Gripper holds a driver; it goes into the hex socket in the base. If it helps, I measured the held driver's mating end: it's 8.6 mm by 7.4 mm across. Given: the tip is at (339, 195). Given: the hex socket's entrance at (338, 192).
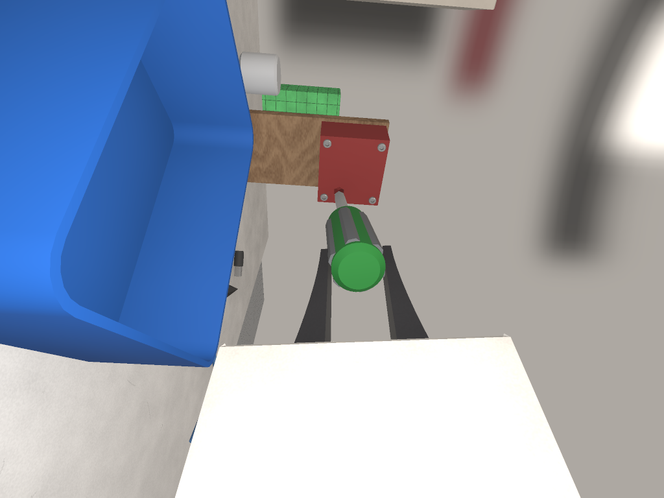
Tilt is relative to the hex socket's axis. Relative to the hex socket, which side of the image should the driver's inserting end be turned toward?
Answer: Right
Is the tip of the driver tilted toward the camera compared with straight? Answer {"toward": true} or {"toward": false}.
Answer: {"toward": false}
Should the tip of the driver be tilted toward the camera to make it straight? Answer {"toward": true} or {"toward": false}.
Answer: {"toward": true}
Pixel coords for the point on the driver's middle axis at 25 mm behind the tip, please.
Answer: (341, 203)
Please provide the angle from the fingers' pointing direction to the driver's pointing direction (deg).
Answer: 20.0
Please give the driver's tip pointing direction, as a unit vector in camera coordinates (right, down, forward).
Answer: [-0.04, -0.38, 0.92]
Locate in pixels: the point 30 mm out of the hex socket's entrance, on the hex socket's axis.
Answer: (338, 213)
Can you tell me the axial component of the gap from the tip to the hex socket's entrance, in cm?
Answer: 0.43
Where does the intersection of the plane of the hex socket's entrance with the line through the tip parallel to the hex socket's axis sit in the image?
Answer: (339, 193)
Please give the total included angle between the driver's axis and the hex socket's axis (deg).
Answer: 20.0
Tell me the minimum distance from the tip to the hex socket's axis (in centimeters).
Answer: 0.12
